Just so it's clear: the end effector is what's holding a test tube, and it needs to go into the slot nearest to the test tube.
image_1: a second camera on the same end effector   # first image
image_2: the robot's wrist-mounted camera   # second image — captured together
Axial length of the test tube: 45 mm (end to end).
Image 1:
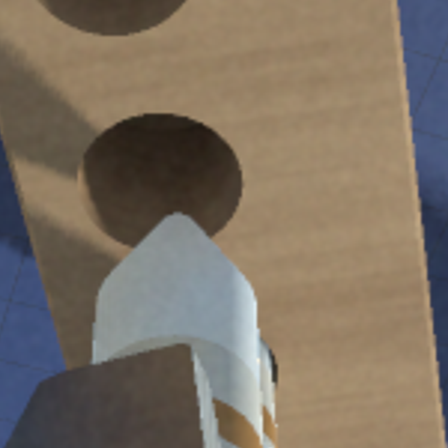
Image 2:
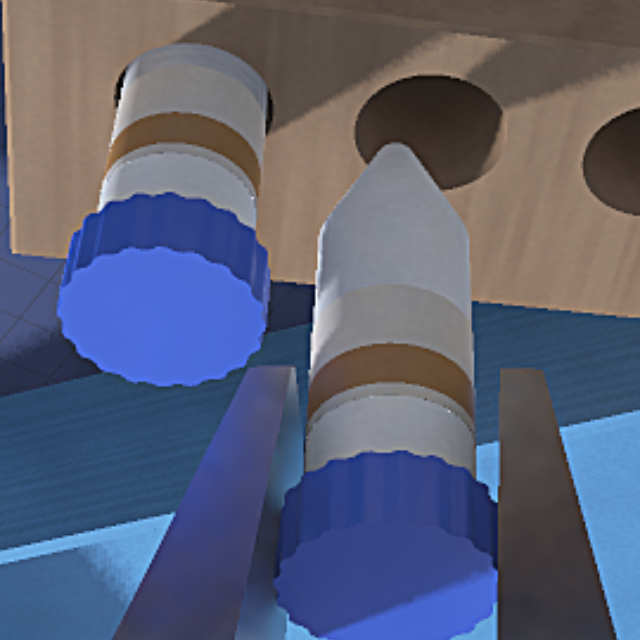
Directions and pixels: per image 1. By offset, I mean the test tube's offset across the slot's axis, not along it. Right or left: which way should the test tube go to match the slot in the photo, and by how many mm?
Left, 1.5 mm

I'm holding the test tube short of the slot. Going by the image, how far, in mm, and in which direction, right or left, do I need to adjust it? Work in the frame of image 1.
1.5 mm, left

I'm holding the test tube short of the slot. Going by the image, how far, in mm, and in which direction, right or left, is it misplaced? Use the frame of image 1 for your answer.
1.5 mm, right

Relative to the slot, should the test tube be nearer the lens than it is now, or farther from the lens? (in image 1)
Nearer

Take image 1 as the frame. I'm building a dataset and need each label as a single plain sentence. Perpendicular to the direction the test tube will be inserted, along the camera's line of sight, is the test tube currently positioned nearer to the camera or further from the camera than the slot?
It is positioned further from the camera.

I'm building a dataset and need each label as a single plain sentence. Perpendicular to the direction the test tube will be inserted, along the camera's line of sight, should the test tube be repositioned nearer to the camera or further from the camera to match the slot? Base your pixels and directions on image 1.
It should be repositioned nearer to the camera.
